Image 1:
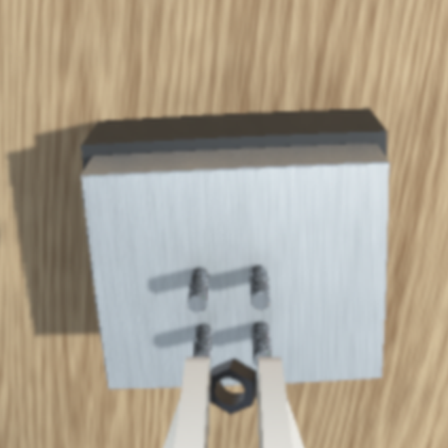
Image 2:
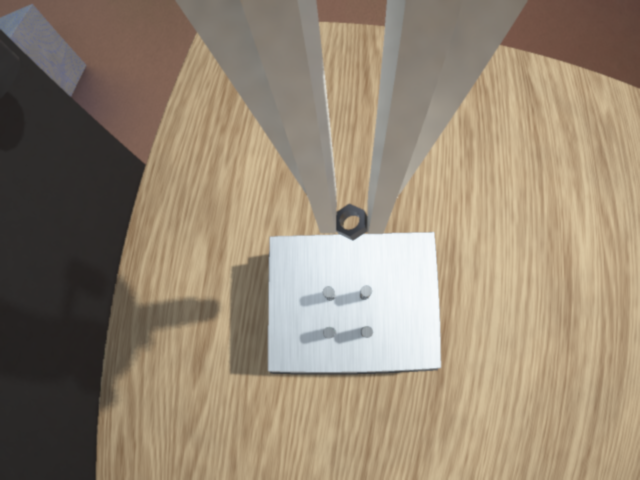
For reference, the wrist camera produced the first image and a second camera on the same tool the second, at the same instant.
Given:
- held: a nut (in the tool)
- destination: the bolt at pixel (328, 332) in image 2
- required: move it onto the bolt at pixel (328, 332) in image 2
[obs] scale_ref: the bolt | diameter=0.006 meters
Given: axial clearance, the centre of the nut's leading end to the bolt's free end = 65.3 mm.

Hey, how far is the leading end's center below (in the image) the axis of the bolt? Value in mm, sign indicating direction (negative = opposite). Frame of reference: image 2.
-34.7
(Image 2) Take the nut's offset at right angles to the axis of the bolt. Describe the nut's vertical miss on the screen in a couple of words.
Too far up
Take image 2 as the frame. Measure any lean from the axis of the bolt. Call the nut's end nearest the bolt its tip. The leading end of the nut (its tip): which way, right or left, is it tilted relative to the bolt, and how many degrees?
Right, 13°
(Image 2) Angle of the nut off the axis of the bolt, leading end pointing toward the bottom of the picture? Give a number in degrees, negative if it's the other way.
+3
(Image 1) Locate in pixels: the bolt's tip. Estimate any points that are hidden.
(201, 363)
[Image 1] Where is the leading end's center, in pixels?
(235, 380)
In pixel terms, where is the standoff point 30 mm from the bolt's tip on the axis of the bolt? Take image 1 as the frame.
(197, 419)
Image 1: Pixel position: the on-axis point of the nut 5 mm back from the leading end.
(229, 391)
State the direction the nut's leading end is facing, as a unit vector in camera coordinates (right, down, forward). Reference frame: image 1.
[0.23, -0.30, 0.93]
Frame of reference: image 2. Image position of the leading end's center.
(353, 225)
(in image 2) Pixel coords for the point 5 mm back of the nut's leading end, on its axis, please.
(349, 219)
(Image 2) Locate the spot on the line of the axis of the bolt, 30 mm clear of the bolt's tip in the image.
(324, 333)
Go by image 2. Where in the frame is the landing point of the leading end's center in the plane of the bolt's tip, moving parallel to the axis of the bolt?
(351, 262)
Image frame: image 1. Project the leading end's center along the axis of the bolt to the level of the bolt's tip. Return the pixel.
(234, 257)
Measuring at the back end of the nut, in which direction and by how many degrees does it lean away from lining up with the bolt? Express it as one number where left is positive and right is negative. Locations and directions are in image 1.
+13°
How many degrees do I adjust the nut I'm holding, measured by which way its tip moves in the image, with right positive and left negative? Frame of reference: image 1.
-13°
